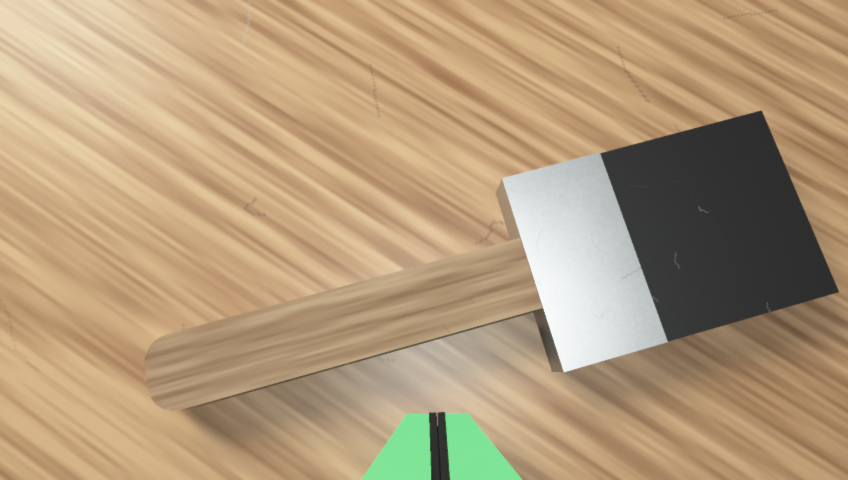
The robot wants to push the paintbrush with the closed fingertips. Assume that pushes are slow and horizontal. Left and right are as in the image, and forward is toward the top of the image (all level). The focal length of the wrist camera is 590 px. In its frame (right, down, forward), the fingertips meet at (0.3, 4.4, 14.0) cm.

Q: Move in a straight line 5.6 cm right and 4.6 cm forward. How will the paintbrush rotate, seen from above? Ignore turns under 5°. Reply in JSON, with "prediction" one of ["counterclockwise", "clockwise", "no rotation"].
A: {"prediction": "counterclockwise"}

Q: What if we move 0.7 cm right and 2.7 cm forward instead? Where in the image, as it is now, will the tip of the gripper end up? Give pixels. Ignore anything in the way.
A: (466, 312)

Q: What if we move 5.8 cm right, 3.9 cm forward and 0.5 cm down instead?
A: (657, 267)
